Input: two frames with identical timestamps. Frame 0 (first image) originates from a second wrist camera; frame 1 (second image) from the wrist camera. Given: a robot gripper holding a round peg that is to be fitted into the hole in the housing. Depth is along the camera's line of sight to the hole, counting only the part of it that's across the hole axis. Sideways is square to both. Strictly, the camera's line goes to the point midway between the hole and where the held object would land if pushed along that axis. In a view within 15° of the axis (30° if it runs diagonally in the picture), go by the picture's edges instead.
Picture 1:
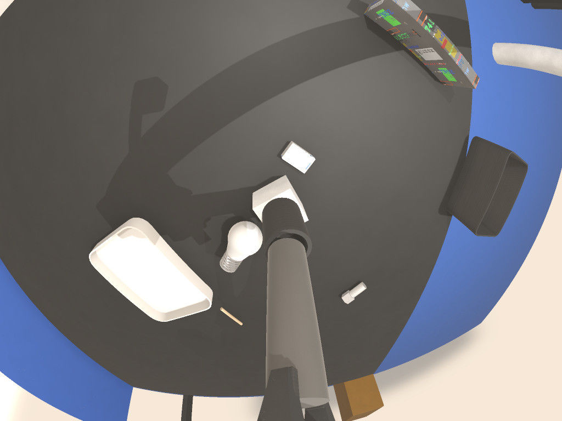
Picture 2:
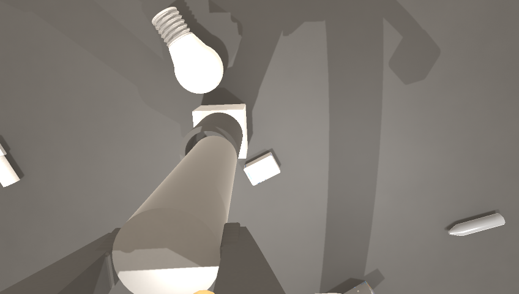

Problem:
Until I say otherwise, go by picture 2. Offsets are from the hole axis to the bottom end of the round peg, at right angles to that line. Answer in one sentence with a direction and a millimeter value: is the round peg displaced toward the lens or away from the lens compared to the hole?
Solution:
It is displaced 3.0 mm toward the lens.

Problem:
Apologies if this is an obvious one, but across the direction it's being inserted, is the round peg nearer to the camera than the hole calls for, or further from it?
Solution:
nearer

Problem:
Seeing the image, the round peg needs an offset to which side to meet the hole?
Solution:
The left

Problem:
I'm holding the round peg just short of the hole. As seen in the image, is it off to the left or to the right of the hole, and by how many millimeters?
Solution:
To the right, 4.4 mm

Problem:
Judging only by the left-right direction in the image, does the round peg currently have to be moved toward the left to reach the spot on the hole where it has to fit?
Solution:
Yes

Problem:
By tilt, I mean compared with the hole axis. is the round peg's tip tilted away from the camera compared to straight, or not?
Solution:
yes
